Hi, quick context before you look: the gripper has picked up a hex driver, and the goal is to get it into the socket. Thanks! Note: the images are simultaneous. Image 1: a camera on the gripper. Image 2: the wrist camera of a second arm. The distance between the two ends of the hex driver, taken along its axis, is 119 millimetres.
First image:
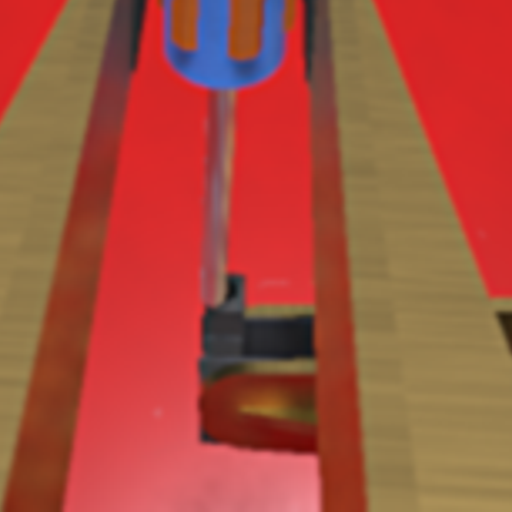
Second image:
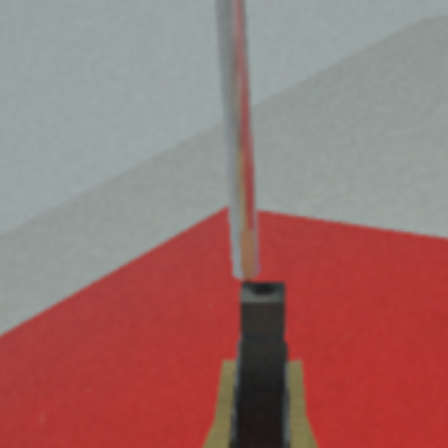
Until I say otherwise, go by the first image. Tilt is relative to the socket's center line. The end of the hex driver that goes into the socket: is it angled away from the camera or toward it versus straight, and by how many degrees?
Away from the camera, 3°
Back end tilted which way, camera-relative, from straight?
Toward the camera.
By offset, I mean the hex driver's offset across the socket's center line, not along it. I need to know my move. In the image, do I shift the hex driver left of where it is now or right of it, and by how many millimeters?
Right of it, 3 mm
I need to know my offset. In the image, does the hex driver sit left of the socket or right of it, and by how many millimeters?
Left of it, 3 mm
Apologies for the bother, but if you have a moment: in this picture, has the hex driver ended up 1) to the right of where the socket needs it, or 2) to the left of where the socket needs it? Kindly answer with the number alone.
2
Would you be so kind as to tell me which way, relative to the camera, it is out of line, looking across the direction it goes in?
Toward the camera
